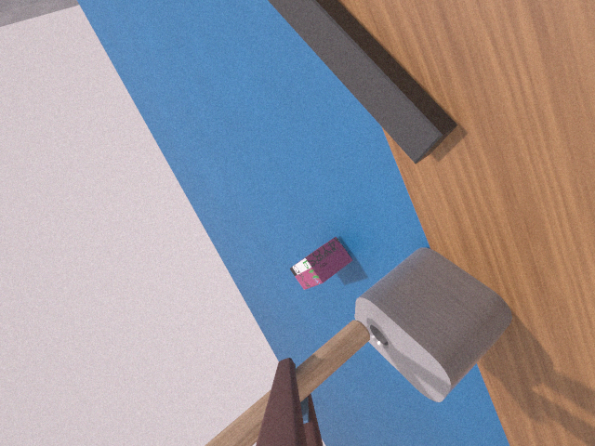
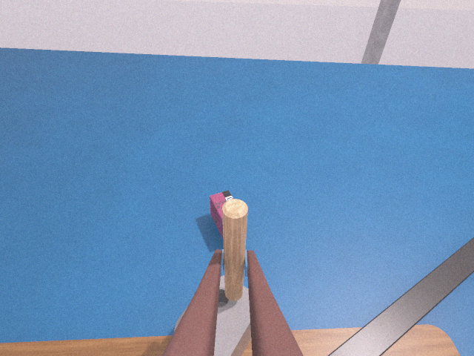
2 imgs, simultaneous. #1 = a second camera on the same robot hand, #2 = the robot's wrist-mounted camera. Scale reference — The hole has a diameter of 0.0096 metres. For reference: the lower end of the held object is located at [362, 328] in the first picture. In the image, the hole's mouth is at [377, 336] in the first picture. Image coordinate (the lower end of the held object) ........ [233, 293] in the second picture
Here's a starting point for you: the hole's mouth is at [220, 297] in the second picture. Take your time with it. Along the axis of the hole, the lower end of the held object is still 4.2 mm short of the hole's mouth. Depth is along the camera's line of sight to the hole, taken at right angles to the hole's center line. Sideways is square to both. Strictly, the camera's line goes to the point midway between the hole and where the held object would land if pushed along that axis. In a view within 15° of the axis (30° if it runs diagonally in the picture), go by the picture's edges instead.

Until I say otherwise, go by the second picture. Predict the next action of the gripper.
Move the held object 7.3 mm left. Then slide it straight in.
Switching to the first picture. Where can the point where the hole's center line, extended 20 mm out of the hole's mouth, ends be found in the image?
[339, 370]
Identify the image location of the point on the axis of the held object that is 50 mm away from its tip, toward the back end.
[254, 422]
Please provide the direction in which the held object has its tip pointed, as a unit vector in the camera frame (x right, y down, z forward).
[0.78, -0.51, 0.37]
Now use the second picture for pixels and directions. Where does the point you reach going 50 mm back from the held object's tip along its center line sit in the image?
[234, 237]
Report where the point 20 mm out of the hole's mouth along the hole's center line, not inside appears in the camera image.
[219, 278]
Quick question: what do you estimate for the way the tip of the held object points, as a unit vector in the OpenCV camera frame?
[-0.01, 0.74, 0.68]
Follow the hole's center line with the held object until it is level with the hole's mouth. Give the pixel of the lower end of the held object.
[233, 296]
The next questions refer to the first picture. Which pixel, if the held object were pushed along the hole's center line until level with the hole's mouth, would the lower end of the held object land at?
[370, 321]
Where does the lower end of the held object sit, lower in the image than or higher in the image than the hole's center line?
higher
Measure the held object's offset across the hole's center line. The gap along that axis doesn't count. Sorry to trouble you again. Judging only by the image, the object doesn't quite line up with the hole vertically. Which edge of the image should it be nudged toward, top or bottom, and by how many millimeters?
Bottom, 5.6 mm
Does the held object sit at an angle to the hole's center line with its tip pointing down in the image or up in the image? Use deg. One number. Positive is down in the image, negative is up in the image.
-0.1
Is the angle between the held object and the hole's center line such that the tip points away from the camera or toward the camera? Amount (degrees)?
0.0°
